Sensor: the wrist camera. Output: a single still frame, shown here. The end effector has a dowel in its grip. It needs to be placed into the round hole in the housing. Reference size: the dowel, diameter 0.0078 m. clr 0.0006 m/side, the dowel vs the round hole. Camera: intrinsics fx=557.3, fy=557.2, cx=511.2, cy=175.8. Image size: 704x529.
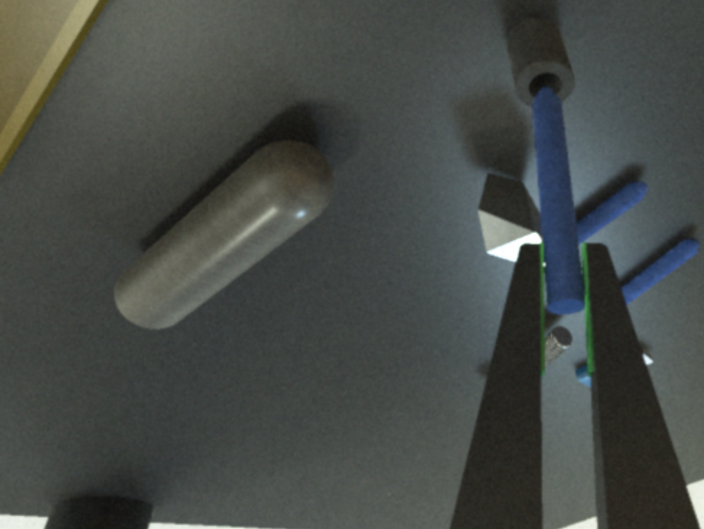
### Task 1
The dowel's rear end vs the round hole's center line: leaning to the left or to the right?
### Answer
left
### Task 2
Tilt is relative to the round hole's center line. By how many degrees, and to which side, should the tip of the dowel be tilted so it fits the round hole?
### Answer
6° to the left
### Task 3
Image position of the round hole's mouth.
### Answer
(545, 86)
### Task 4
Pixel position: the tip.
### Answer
(545, 91)
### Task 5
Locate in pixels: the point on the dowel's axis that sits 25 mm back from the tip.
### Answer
(553, 167)
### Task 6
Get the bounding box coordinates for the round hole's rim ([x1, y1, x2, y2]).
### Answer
[528, 72, 561, 99]
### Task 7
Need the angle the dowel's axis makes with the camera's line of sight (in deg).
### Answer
46°
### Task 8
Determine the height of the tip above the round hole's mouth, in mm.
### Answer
2.0 mm
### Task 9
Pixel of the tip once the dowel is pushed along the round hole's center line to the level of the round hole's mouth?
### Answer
(544, 86)
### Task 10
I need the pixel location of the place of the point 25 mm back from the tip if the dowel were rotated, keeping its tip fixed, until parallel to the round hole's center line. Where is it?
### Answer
(562, 158)
